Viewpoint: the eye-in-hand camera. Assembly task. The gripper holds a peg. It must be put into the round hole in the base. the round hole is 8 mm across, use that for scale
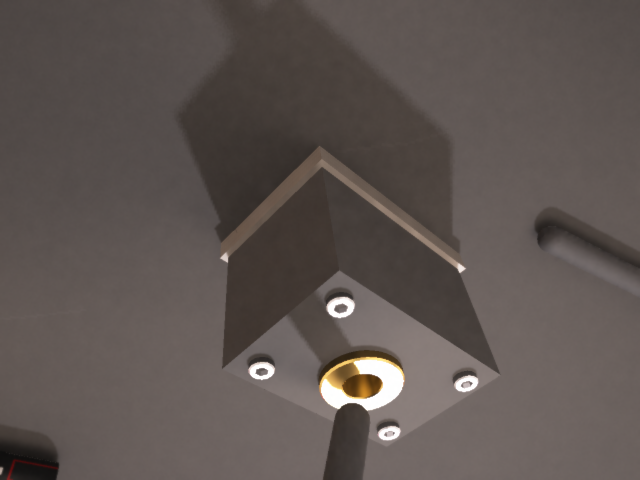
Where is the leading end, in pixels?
(354, 407)
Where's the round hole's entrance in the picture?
(362, 386)
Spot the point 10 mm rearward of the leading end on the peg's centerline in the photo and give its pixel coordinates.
(347, 449)
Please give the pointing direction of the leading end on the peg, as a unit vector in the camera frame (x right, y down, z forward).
[0.18, -0.55, 0.82]
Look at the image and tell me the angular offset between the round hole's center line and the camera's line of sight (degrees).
54
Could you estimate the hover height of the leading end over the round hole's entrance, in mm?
3
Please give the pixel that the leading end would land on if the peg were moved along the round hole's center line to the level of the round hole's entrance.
(352, 394)
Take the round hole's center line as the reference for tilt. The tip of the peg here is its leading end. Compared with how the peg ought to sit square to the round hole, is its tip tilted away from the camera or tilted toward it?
Away from the camera
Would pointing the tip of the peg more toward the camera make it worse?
No
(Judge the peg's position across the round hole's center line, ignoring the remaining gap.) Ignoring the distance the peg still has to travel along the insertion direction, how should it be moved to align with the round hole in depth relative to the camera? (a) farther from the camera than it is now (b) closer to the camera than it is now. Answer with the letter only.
b
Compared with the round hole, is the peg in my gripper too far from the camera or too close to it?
It's too far from the camera.
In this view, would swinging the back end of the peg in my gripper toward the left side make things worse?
Yes
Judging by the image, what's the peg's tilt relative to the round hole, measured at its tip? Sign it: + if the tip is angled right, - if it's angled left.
14°
